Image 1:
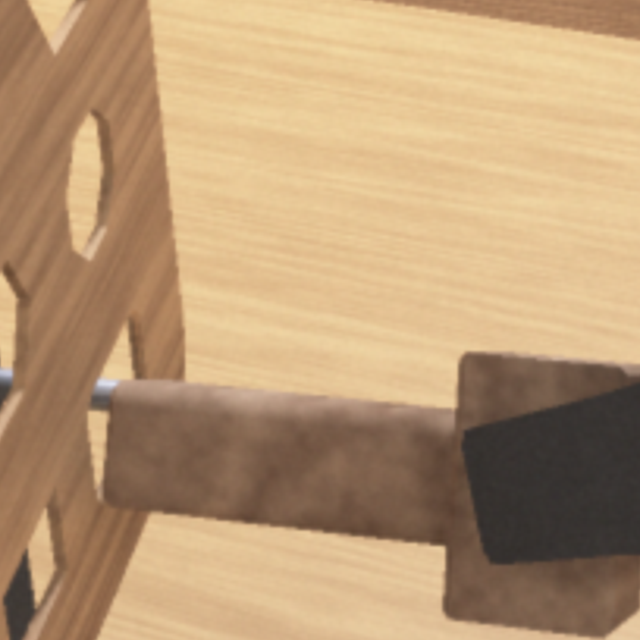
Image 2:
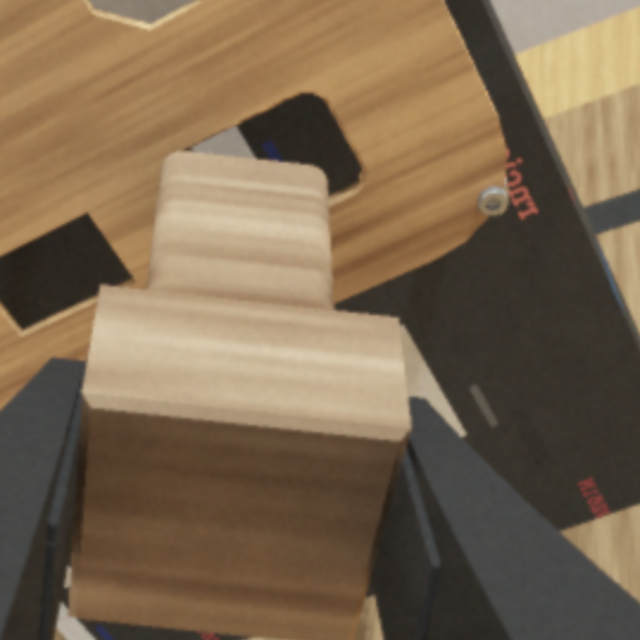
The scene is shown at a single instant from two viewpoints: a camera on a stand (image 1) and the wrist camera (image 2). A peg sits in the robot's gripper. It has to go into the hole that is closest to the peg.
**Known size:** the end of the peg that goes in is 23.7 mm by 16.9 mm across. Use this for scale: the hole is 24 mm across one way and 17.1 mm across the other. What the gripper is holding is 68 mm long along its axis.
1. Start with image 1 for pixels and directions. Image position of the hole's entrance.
[118, 405]

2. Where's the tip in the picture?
[129, 441]

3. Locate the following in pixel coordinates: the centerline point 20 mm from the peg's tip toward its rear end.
[271, 456]

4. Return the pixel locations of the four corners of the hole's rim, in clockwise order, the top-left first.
[136, 304], [148, 402], [100, 508], [87, 407]

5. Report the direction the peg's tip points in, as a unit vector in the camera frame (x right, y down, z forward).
[-0.94, -0.04, 0.34]

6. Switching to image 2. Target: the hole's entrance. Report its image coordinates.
[268, 172]

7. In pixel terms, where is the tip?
[239, 207]

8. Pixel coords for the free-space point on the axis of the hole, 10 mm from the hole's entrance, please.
[268, 208]

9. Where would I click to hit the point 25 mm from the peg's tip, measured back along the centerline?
[235, 306]

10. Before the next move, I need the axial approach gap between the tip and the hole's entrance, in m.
0.0029

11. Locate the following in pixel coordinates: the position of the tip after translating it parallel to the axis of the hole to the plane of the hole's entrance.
[239, 197]

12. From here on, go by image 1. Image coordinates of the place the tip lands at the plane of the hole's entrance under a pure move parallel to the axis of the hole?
[108, 438]

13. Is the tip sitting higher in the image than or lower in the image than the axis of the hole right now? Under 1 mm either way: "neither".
Lower

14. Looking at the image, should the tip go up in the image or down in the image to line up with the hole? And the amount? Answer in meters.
0.0047 m up

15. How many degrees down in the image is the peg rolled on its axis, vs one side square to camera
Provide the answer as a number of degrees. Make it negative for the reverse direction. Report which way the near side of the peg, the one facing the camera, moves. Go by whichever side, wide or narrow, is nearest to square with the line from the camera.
3

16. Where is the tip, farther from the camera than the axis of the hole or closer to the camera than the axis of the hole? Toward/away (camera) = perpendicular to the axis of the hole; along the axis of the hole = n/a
Closer

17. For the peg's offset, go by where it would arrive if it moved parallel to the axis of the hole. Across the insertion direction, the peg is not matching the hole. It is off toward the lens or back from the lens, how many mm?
Toward the lens, 3.4 mm.

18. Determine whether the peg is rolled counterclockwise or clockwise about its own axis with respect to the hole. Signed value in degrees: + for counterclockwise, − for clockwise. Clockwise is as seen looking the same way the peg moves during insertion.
-36

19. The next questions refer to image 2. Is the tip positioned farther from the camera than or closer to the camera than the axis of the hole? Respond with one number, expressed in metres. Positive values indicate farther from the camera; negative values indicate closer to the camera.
0.0041

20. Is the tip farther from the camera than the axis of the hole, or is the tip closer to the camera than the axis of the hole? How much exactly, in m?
0.0041 m farther
